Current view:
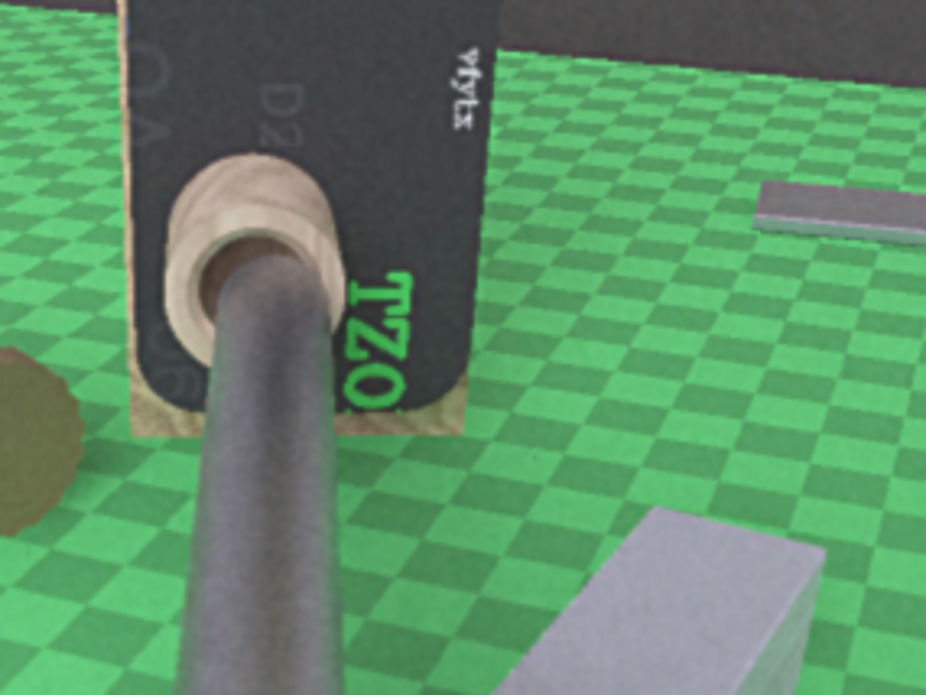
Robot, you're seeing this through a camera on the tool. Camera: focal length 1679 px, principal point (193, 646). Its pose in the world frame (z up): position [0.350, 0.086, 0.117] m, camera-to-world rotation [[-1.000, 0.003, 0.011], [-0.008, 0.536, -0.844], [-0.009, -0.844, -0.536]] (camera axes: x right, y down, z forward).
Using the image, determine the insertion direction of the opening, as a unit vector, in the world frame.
[0.00, -1.00, 0.00]
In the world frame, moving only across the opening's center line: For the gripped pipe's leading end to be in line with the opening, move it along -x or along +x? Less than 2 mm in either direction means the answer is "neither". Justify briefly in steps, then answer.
Move right ≈ -2.4 mm, along [-1.00, 0.00, 0.09]
Move farther from the camera ≈ -1.5 mm, along [-0.09, 0.00, -1.00]
x: -2.4 × -1.0 + -1.5 × -0.09 = 2.5 mm
Answer: +x
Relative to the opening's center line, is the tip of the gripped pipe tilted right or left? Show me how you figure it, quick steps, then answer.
Tip at (273, 309)
50 mm back along its center line: (267, 477)
If it were straight, that would be at (289, 479)
The difference has a component of 21.2 px left
At about 9.28 px/mm, that's 21.2 / 9.28 = 2.3 mm
Its tail end leans asin(2.3 / 50) = 3° that way, so its tip points right
Answer: right
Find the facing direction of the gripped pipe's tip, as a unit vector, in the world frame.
[-0.05, -1.00, 0.00]
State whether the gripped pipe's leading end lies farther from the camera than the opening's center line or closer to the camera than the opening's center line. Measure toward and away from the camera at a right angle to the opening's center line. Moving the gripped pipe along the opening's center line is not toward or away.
farther
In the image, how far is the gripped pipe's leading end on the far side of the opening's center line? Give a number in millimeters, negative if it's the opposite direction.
1.5
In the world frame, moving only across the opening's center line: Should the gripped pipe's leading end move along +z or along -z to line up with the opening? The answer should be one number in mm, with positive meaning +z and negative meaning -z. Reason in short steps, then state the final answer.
Move right ≈ -2.4 mm, along [-1.00, 0.00, 0.09]
Move farther from the camera ≈ -1.5 mm, along [-0.09, 0.00, -1.00]
z: -2.4 × 0.09 + -1.5 × -1.0 = 1.3 mm
Answer: 1.3
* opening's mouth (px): (254, 294)
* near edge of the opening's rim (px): (250, 239)
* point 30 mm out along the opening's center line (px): (260, 384)
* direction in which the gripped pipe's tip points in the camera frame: [0.05, -0.53, 0.85]
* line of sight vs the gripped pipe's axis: 21°
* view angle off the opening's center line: 21°
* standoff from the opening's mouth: 2.3 mm
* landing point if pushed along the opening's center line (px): (273, 303)
